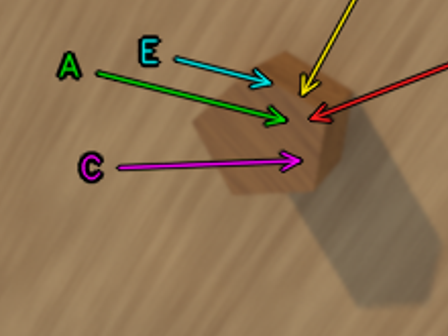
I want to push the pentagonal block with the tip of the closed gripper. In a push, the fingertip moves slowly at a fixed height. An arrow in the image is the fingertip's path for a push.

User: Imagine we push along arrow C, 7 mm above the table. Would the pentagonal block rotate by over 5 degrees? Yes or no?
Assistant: Yes
